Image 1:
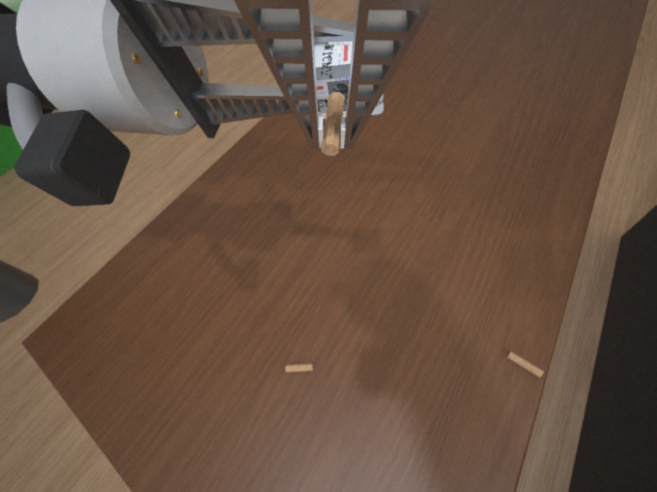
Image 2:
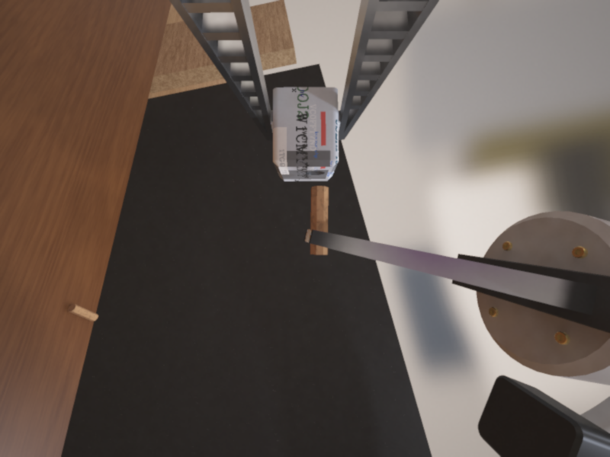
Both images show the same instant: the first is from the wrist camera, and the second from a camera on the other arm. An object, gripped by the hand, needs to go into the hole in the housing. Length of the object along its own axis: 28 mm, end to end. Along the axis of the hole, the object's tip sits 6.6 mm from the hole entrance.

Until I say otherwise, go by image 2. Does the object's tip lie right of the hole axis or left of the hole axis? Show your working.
Leading end at (319, 187), hole at (315, 173)
Gap along the axis ≈ 6.6 mm
Pushed straight in, it lands at (319, 172)
Its miss has a component of 4.4 px right
Scale that way ≈ 2.35 px/mm
Offset = 4.4 / 2.35 = 1.9 mm
Answer: Right

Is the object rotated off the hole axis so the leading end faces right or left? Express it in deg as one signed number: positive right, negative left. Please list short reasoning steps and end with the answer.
Leading end at (319, 187)
20 mm back along its center line: (319, 235)
If it were straight, that would be at (319, 235)
The difference has a component of 0.9 px left
At about 2.39 px/mm, that's 0.9 / 2.39 = 0.4 mm
Its rear end leans asin(0.4 / 20) = 1° that way, so its leading end points right
Answer: 1

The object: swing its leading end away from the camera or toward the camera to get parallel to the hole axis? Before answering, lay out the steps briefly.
If it were straight, the object would be seen about 80° from end-on
It's seen about 77° from end-on
Its rear end leans 80 - 77 = 3° toward the camera, so its leading end points away from the camera
Answer: Toward

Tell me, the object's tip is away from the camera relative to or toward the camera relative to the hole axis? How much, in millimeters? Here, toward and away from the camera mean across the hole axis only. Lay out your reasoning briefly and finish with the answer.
Image 2: leading end at (319, 187), hole at (315, 173)
Image 1: leading end at (336, 98), hole at (340, 91)
Let g be the gap along the axis, d the offset away from image 2's camera, and s the offset to the right in image 2
s ≈ 1.9 mm
In image 2 it looks 6.2 mm out along the axis: 0.98 g + 0.22 d = 6.2
In image 1 it looks -1.6 mm across the axis (right is positive): 0.98 d - 0.2 s = -1.6
Solving: g = 6.6 mm, d = -1.2 mm
Answer: Toward, 1.2 mm
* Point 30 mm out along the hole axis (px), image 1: (338, 142)
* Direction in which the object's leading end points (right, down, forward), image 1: [0.11, -0.92, 0.37]
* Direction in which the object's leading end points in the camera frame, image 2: [0.02, -1.00, 0.08]
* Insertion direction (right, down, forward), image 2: [-0.01, -1.00, 0.02]
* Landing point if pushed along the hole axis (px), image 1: (337, 88)
